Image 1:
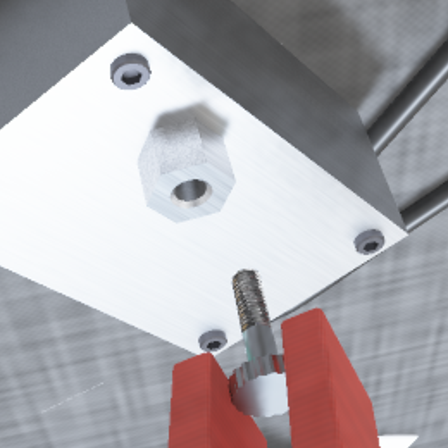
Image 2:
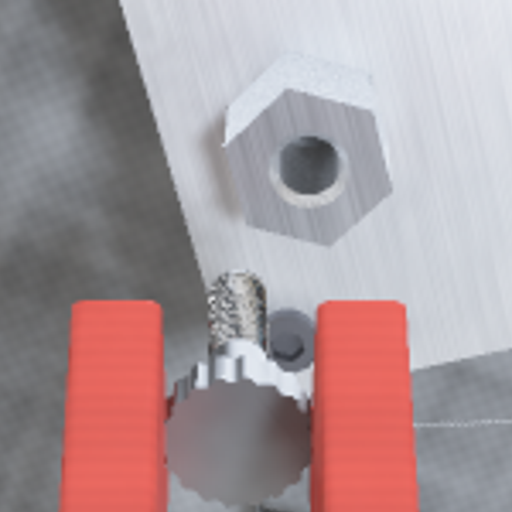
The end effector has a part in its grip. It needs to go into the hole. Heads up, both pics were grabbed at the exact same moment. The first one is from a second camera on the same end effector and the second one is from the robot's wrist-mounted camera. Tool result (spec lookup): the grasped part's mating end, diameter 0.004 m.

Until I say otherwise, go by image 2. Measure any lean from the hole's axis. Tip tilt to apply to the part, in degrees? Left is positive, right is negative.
-2°
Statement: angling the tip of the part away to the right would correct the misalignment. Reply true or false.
true
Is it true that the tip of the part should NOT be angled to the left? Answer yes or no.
yes
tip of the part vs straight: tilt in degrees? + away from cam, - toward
-5°
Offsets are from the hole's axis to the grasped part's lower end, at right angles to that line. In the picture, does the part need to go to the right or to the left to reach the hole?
It needs to go to the right.
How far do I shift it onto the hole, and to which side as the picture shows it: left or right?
4.8 mm to the right
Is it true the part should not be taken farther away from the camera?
Yes
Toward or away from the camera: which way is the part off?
Away from the camera
